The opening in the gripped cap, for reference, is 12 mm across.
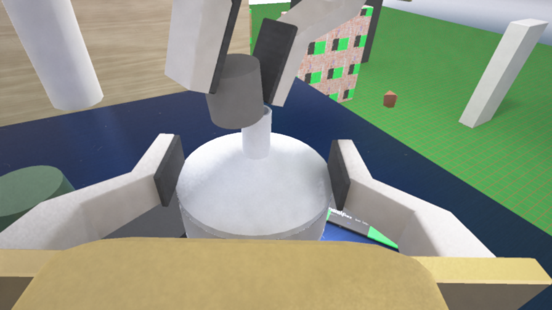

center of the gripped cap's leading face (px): [237, 114]
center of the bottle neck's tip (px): [256, 110]
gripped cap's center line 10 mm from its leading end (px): [232, 84]
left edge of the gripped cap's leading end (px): [211, 116]
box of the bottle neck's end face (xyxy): [240, 103, 271, 117]
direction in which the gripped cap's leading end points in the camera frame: [0.06, 0.75, 0.66]
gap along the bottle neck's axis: 1.3 mm
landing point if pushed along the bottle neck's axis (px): [238, 117]
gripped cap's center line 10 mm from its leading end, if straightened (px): [236, 83]
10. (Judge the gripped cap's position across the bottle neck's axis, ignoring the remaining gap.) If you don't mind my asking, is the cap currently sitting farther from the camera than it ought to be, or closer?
closer
